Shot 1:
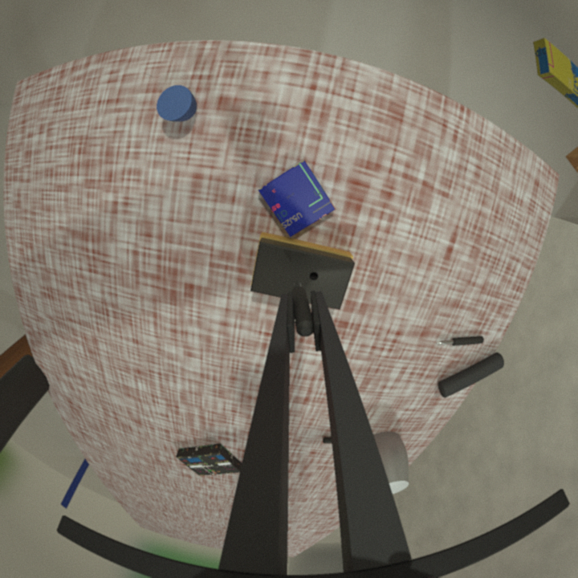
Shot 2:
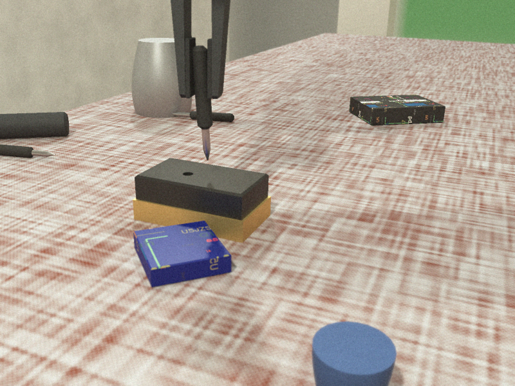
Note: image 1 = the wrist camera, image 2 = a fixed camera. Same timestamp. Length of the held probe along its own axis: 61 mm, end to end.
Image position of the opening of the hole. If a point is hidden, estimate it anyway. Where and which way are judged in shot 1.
(313,276)
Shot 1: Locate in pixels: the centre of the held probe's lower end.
(296,280)
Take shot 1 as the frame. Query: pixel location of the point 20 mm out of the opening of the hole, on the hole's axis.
(316,287)
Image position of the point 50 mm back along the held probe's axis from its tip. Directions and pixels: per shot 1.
(303,319)
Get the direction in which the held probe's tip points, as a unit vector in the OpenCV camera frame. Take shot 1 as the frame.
[-0.04, -0.39, 0.92]
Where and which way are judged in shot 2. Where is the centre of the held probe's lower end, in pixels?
(207,160)
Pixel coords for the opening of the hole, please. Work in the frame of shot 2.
(187,173)
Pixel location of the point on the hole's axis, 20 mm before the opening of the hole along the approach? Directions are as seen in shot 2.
(186,139)
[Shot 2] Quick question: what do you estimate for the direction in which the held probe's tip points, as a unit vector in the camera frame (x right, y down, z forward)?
[0.04, 0.93, 0.37]
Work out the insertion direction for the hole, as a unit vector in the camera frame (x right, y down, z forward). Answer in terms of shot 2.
[-0.02, 0.93, 0.37]
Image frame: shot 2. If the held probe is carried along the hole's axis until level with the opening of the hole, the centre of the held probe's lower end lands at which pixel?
(207,175)
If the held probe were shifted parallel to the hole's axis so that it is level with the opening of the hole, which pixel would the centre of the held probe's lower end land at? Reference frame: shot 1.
(296,275)
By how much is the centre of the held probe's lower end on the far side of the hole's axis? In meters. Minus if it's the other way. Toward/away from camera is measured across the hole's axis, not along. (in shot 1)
-0.002
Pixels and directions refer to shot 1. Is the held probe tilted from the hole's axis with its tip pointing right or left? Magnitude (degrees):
Left, 3.2°
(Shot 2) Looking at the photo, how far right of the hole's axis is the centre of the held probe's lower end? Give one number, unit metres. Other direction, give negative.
0.011
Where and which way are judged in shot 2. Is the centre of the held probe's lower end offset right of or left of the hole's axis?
Right
